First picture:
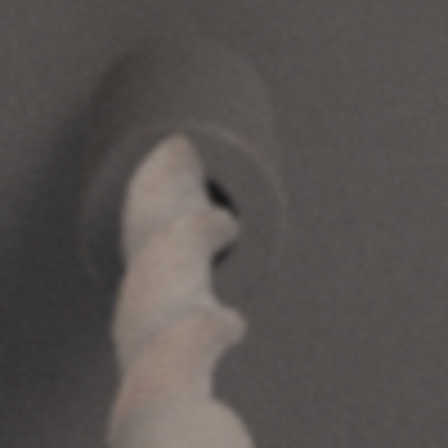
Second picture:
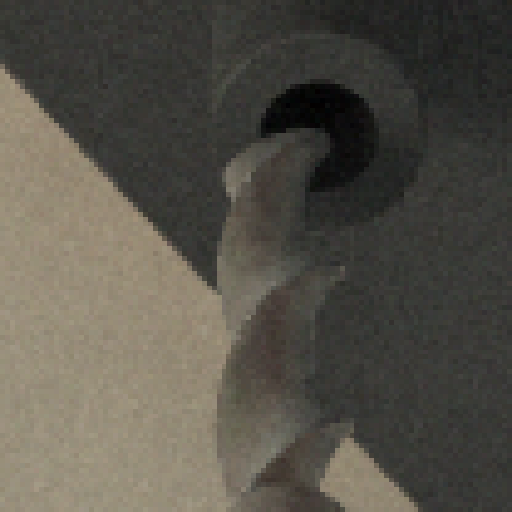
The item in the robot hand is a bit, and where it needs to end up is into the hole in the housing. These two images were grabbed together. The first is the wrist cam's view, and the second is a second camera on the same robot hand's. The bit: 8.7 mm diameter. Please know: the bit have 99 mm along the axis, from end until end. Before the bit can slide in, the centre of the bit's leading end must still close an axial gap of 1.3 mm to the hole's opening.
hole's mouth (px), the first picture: [181, 225]
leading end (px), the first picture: [179, 189]
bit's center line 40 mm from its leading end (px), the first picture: [179, 370]
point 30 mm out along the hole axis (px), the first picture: [181, 354]
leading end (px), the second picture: [277, 159]
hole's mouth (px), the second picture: [318, 136]
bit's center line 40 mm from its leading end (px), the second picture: [283, 421]
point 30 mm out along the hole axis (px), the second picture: [324, 322]
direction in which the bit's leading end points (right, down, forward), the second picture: [-0.01, -0.41, 0.91]
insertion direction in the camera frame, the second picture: [0.00, -0.41, 0.91]
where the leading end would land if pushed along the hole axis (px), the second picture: [277, 152]
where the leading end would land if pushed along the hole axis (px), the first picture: [179, 184]
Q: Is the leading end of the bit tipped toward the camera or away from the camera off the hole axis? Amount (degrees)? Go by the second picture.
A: 0°
